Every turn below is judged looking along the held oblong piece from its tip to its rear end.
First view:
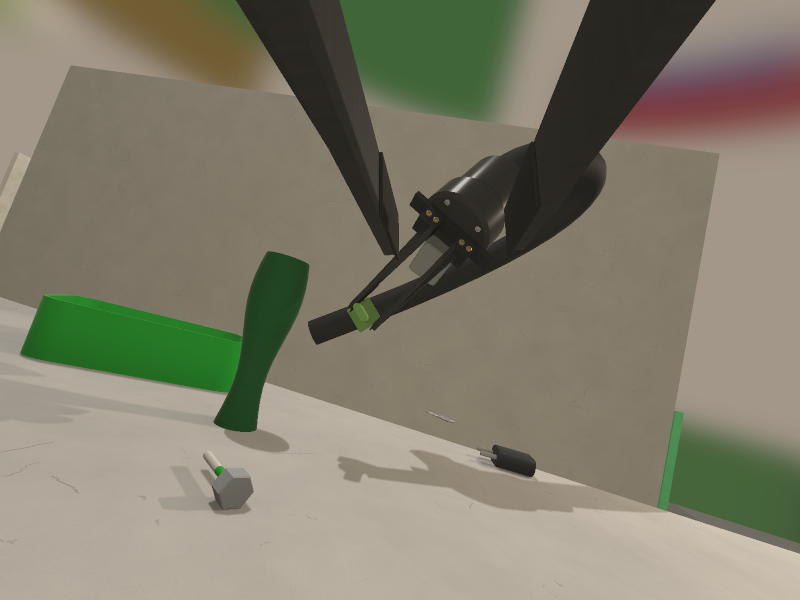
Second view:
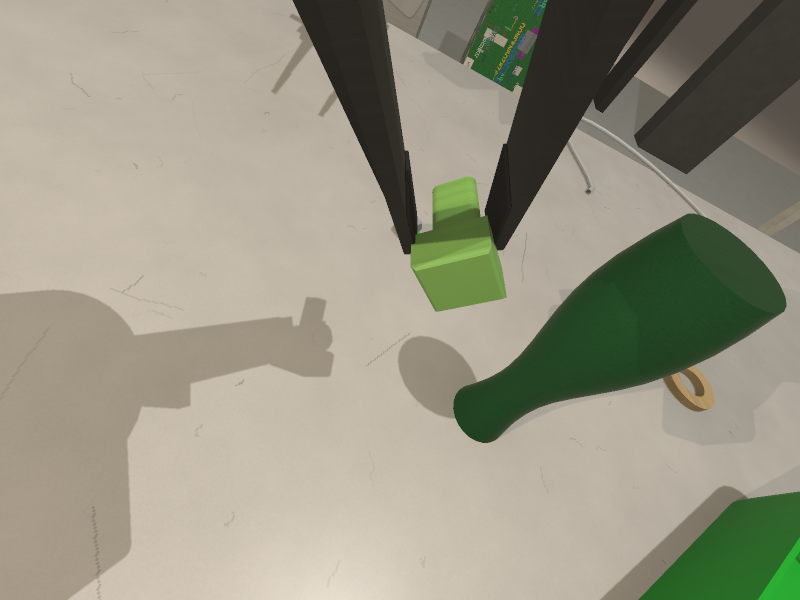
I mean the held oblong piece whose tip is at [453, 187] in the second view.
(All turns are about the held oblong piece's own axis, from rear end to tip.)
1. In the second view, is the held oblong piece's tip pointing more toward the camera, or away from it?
away
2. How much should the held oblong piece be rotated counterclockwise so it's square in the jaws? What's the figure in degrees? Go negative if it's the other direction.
+17
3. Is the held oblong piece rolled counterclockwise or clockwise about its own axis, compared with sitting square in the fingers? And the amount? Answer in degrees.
clockwise, 17 degrees
